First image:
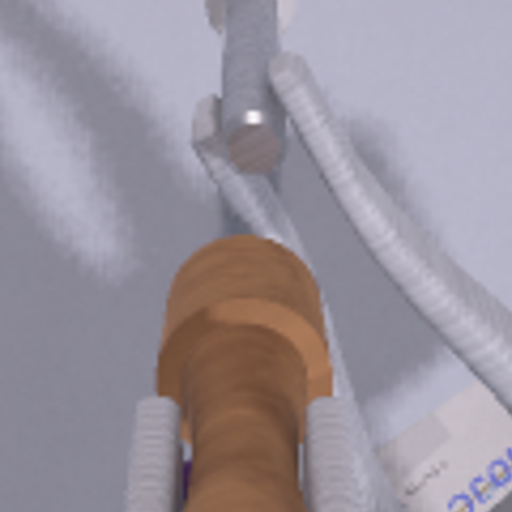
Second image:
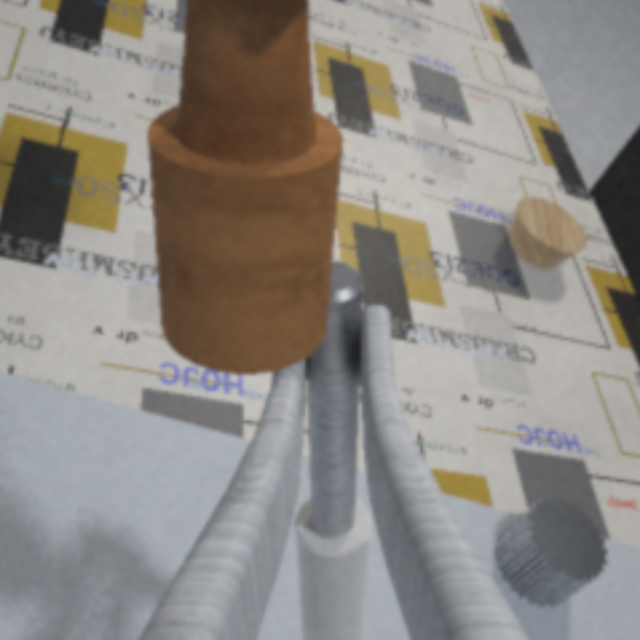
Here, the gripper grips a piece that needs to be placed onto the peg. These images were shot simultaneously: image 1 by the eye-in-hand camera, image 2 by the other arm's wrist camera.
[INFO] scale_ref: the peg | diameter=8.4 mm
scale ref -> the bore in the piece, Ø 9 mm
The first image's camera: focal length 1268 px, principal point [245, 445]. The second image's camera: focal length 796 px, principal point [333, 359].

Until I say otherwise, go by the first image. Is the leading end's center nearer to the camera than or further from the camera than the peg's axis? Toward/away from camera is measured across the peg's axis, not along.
Further
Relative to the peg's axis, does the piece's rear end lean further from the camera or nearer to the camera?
Nearer
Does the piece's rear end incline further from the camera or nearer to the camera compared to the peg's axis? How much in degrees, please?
8.7 degrees nearer
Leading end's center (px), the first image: [244, 309]
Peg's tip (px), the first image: [253, 148]
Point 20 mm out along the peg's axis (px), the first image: [254, 218]
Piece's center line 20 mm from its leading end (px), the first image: [244, 370]
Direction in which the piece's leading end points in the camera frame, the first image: [0.00, -0.44, 0.90]
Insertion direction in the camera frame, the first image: [0.00, -0.57, 0.82]
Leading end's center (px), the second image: [244, 323]
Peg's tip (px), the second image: [333, 275]
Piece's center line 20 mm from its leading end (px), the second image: [246, 166]
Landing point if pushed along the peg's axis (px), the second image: [248, 358]
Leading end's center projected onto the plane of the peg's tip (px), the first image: [244, 287]
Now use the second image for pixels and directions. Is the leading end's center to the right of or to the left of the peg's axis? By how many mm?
11 mm left
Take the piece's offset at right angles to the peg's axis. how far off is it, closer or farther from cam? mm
closer, 15 mm
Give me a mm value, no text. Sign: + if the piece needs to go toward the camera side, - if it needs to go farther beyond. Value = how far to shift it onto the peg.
-15
